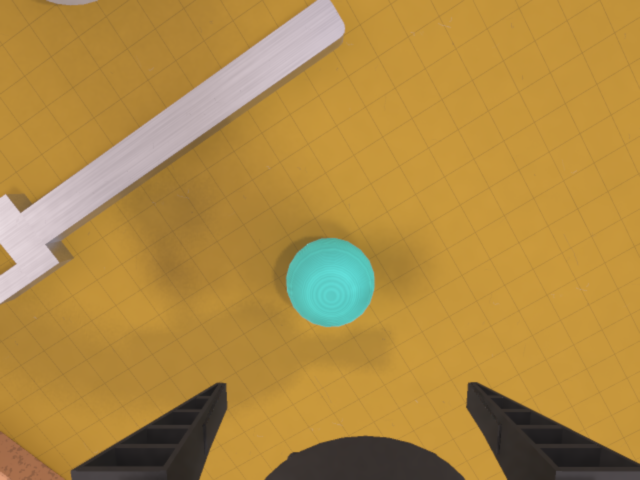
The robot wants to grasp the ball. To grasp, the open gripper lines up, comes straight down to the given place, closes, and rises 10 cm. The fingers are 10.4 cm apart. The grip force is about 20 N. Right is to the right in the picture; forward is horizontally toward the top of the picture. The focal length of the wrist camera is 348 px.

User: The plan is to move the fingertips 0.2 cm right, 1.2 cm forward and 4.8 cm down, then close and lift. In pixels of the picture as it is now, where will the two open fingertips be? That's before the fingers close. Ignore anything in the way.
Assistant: [252, 323] and [437, 323]

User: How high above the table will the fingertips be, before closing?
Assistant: 3.3 cm

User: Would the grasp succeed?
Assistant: No.

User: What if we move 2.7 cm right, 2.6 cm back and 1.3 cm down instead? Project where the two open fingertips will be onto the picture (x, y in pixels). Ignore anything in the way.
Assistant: [292, 427] and [508, 427]

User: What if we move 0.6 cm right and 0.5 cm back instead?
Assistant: [241, 405] and [480, 405]
